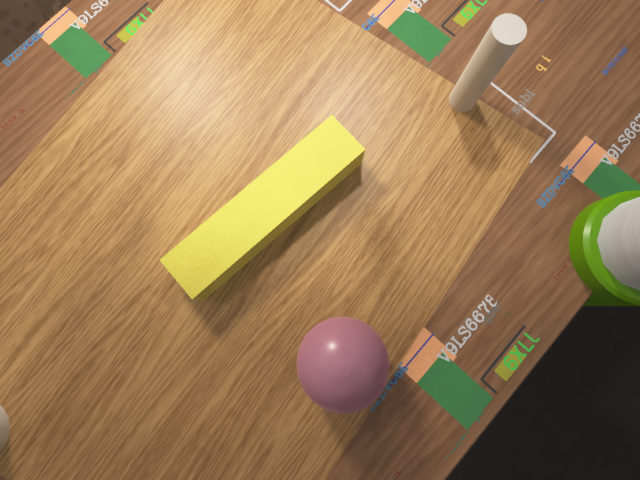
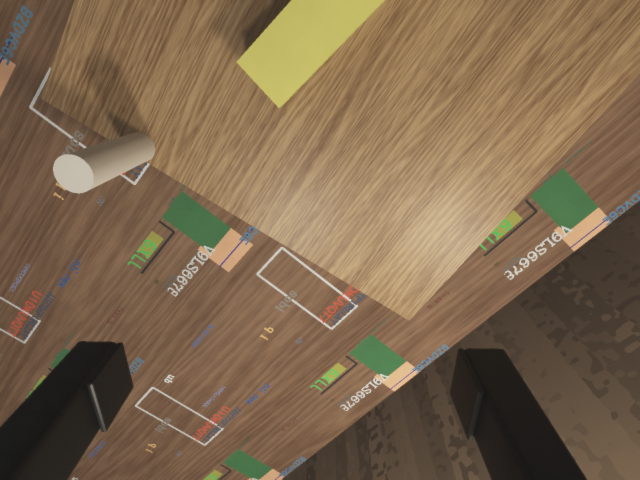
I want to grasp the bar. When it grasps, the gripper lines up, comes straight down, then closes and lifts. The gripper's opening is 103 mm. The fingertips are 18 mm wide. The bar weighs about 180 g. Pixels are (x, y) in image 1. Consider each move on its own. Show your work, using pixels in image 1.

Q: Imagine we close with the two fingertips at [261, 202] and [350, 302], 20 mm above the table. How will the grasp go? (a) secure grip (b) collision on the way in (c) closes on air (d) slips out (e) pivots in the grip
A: Way in: a finger hits the ball at [357, 326].
Answer: b

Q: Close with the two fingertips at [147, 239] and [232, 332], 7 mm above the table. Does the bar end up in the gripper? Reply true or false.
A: Way in: clear.
The fingers overlap it by 23 mm from their tips.
Width at the pads: 38 mm
Once gripped, the pads press on it head-on.
Weight: about 180 g
Center of mass: [267, 208], 84 mm horizontally from the middle of where it's gripped
The pads can hold that.
Answer: true

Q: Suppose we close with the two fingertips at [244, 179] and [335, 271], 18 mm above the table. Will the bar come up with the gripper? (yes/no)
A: Way in: clear.
The fingers overlap it by 11 mm from their tips.
Width at the pads: 38 mm
Once gripped, the pads press on it head-on.
Weight: about 180 g
Center of mass: [267, 208], 3 mm horizontally from the middle of where it's gripped
The pads can hold that.
Answer: yes
